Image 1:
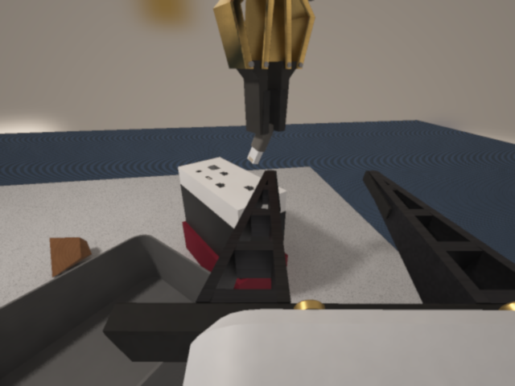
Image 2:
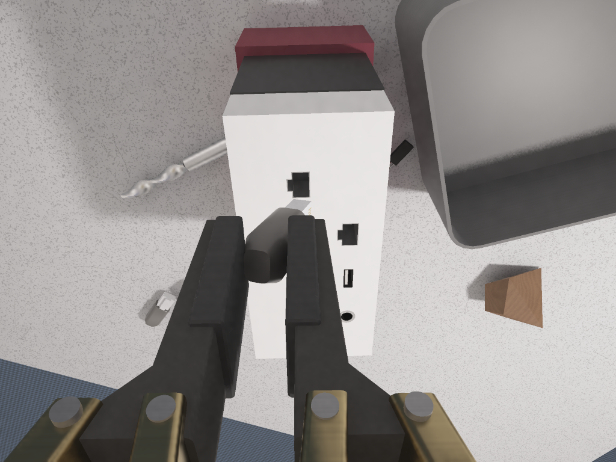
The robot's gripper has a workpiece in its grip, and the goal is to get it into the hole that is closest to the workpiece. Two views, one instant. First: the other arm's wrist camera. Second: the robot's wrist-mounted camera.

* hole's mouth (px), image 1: (248, 188)
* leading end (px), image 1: (252, 161)
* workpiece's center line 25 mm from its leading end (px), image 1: (261, 140)
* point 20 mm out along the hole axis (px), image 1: (248, 172)
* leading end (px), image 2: (302, 215)
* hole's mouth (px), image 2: (300, 185)
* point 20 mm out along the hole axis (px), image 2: (301, 209)
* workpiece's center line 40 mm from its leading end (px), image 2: (262, 260)
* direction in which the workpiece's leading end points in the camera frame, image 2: [0.26, -0.35, 0.90]
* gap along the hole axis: 35.1 mm
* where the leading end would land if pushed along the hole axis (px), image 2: (301, 170)
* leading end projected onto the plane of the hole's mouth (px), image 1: (252, 190)
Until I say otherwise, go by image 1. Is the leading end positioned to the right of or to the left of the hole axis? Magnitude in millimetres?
right, 4.0 mm
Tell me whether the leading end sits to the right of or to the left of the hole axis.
right
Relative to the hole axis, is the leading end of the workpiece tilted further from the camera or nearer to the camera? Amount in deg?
further, 1.3 deg
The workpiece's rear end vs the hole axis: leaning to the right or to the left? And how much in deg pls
right, 21.5 deg
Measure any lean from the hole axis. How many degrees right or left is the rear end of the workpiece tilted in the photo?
21.5° right.
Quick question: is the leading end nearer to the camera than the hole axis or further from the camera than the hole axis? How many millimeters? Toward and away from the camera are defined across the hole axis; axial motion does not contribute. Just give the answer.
nearer, 5.9 mm
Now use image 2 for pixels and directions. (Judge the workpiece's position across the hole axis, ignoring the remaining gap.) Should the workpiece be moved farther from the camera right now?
Yes
